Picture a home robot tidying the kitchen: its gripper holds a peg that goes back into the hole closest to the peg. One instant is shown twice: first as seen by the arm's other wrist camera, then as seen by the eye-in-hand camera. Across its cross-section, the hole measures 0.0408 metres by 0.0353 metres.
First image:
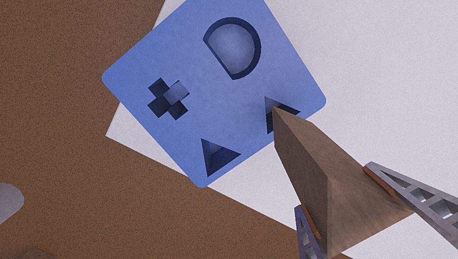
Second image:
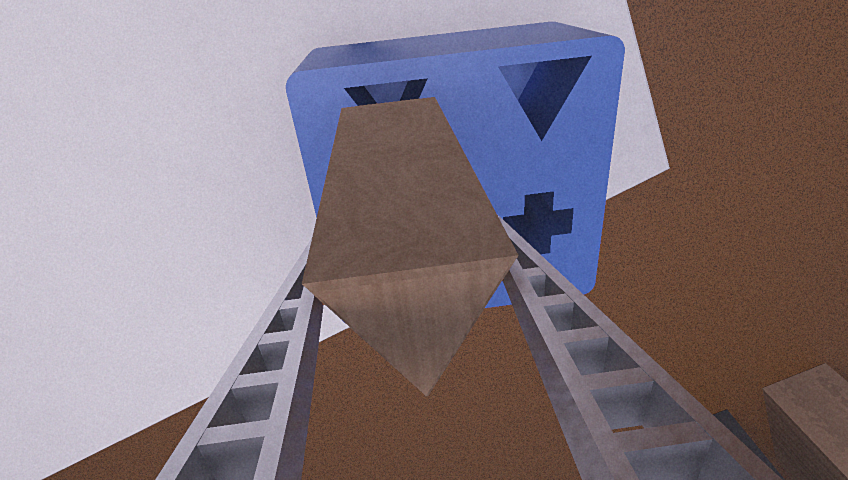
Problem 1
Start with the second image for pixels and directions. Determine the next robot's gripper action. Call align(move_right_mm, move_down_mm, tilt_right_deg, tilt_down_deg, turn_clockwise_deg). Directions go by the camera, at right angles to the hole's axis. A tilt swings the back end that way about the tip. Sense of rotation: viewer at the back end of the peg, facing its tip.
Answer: align(0.0, 0.3, 0, 0, 0)
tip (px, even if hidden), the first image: (285, 124)
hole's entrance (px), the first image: (277, 114)
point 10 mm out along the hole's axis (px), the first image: (279, 117)
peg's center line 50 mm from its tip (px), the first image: (302, 146)
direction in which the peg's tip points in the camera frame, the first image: [0.00, -0.31, 0.95]
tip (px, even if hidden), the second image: (391, 128)
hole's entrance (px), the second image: (389, 107)
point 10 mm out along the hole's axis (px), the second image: (389, 113)
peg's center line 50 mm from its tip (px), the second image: (397, 172)
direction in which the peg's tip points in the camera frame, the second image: [-0.10, -0.50, 0.86]
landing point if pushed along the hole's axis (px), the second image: (389, 107)
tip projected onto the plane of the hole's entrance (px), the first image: (277, 114)
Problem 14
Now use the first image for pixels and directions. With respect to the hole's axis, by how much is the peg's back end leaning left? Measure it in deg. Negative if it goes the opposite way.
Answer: +0.2
